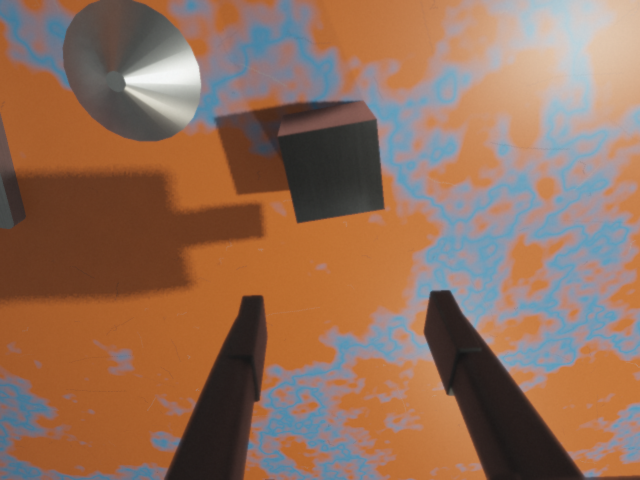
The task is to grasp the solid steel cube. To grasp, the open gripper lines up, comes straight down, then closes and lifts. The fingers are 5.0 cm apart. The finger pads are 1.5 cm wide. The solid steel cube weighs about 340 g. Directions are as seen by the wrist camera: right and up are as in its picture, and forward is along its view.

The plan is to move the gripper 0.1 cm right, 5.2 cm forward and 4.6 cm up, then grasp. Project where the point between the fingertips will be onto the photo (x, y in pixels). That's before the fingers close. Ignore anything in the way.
(339, 189)

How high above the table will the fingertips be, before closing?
1.1 cm

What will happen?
It's held firmly, and lifts cleanly.
